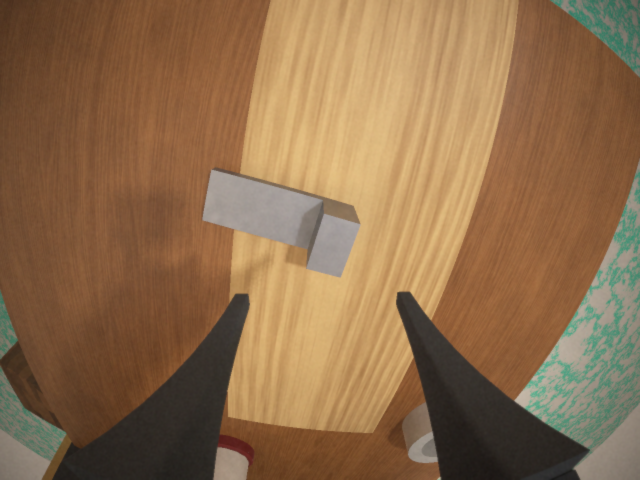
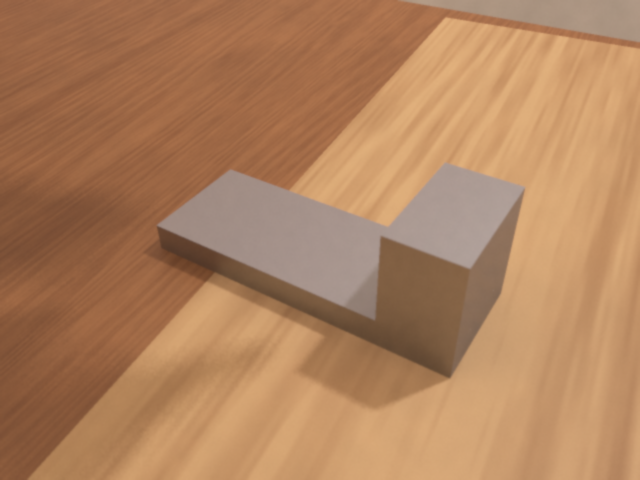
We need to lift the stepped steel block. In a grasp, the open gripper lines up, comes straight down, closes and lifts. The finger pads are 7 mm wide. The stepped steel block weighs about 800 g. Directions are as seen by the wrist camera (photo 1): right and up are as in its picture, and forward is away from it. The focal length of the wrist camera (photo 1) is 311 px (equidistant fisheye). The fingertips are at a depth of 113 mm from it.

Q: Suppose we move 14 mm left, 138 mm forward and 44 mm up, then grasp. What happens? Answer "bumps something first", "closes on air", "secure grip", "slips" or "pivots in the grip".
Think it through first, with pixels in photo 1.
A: Open fingertips: [269, 212] and [337, 211]
Their height above the table: 10 mm
Way in: a finger hits the stepped steel block at [341, 230].
Answer: bumps something first
